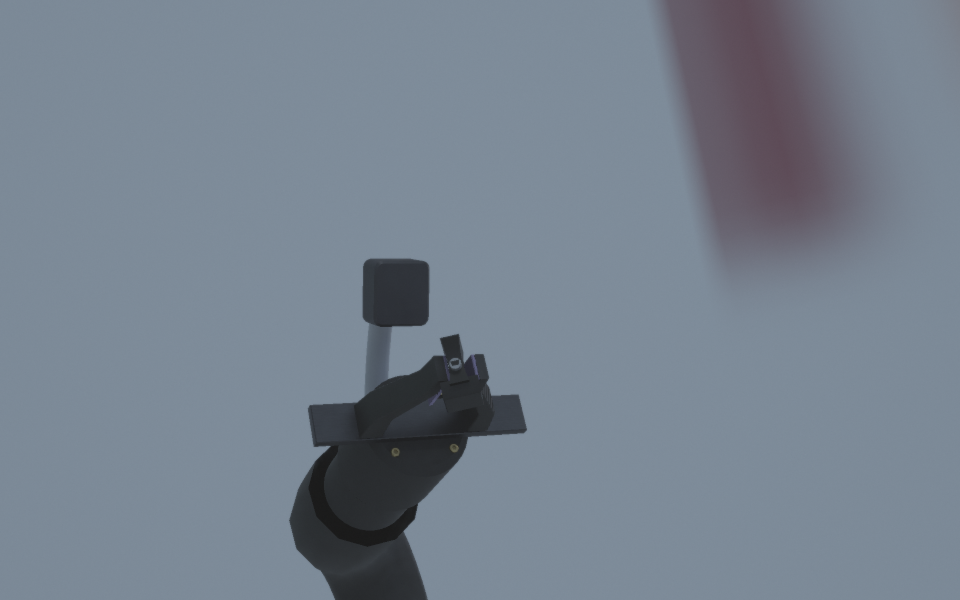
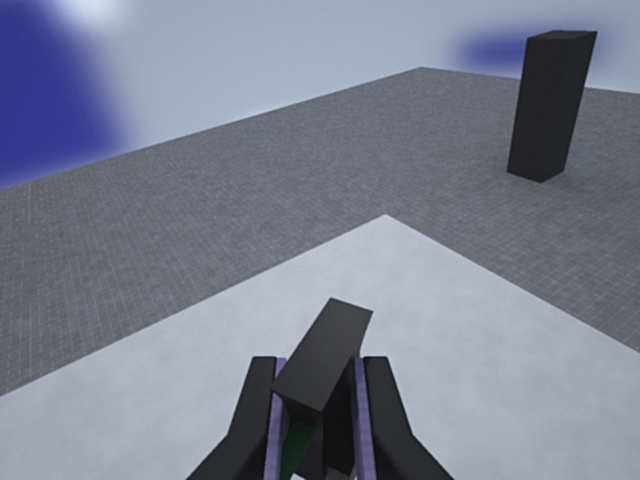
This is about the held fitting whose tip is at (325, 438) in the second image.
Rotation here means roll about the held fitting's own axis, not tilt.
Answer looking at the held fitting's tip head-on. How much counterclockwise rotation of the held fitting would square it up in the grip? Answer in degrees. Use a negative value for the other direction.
-26
